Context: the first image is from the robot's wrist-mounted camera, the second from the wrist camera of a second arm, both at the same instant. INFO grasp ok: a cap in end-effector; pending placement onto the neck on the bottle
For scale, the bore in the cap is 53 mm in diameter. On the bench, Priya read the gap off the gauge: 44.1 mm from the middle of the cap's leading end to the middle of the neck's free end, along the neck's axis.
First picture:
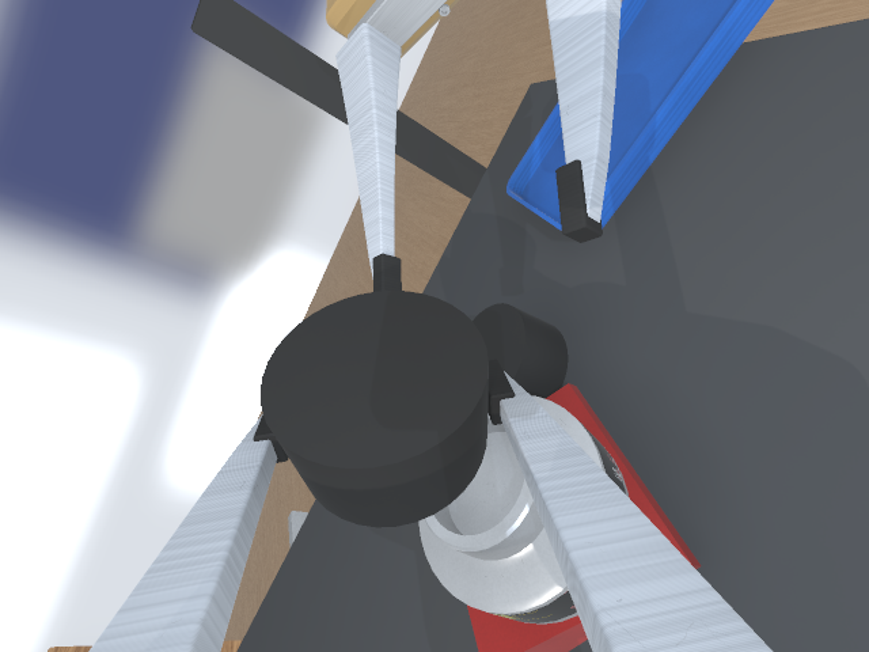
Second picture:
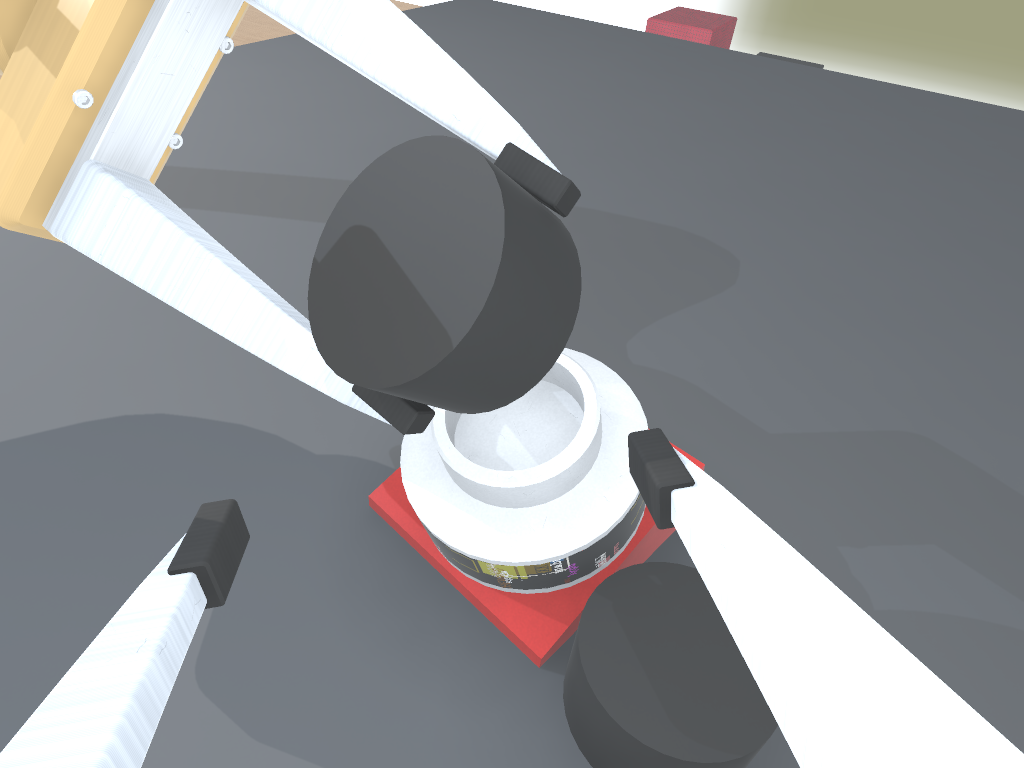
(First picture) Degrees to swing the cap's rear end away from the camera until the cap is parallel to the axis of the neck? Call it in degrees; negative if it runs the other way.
+24
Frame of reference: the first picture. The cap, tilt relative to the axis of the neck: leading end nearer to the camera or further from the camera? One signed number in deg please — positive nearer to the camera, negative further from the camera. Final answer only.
-24
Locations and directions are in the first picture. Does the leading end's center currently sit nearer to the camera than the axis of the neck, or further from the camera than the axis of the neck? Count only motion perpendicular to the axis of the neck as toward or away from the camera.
nearer
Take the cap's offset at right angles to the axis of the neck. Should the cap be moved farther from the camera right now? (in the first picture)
Yes
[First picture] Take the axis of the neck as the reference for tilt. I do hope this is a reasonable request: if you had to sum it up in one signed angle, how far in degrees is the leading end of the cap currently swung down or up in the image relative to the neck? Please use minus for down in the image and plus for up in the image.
-22°
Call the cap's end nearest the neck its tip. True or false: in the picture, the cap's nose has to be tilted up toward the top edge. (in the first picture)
True
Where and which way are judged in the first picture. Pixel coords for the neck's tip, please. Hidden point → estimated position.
(472, 472)
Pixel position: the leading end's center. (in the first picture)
(393, 430)
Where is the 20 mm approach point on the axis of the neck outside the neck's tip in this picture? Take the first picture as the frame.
(440, 452)
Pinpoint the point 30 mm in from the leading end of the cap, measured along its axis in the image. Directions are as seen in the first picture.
(375, 365)
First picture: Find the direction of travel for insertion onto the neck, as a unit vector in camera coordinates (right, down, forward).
[0.60, 0.54, 0.58]
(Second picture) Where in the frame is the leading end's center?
(482, 303)
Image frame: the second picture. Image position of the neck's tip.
(513, 408)
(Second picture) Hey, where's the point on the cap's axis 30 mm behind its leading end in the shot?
(399, 261)
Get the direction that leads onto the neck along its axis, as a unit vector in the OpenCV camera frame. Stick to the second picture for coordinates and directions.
[0.15, 0.59, 0.80]
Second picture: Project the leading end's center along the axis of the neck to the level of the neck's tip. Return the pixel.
(508, 403)
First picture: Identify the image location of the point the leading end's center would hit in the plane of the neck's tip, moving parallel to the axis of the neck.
(473, 479)
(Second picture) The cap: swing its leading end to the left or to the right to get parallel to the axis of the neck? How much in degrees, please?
left, 30°
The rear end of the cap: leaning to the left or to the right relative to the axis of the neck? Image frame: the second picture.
left
